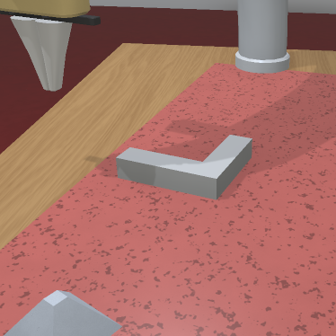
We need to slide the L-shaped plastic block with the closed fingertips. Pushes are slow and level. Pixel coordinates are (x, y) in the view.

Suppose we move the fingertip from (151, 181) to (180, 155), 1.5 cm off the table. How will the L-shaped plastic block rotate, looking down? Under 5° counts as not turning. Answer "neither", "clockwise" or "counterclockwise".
clockwise
